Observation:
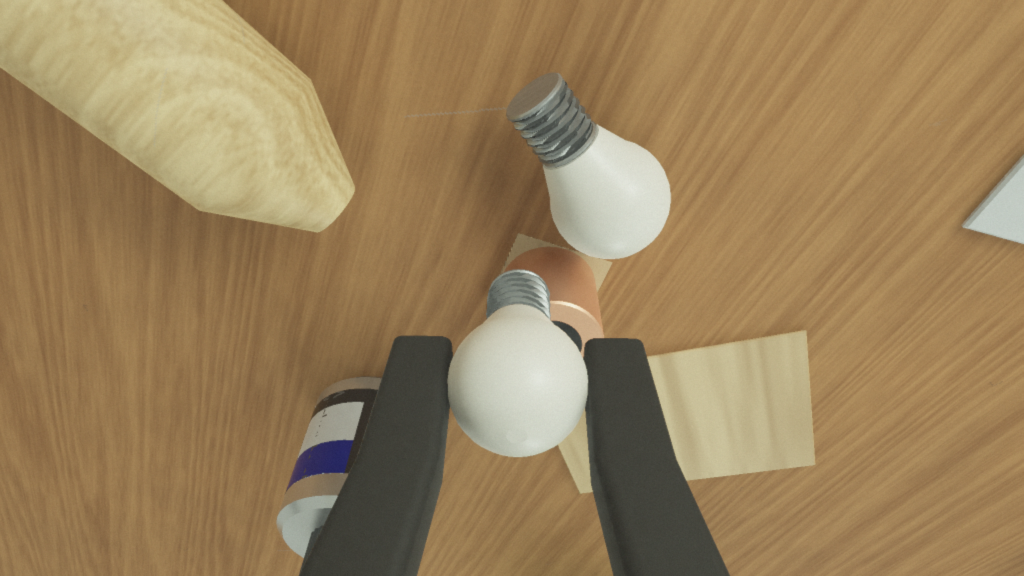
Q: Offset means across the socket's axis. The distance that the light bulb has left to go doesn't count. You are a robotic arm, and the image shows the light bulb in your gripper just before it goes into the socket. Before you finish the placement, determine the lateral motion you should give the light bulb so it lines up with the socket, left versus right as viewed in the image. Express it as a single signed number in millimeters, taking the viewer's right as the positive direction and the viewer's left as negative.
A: +6.1 mm
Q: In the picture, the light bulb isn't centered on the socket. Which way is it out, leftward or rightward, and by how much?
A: Leftward, 6.1 mm
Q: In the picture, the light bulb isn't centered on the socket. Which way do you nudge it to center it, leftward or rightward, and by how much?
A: Rightward, 6.1 mm
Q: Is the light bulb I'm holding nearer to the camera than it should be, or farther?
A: It's nearer than it should be.
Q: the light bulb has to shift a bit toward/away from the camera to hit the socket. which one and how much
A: away, 14.6 mm
